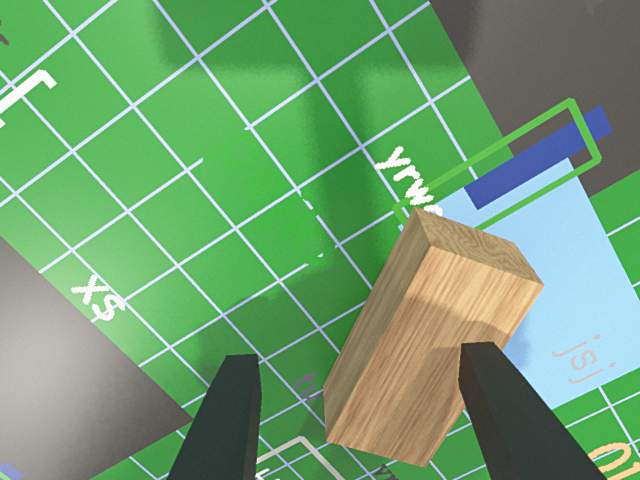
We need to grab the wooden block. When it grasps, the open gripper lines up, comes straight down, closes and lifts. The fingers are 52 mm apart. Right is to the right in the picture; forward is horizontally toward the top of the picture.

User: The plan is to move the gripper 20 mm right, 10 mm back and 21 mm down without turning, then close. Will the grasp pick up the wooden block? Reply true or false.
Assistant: true
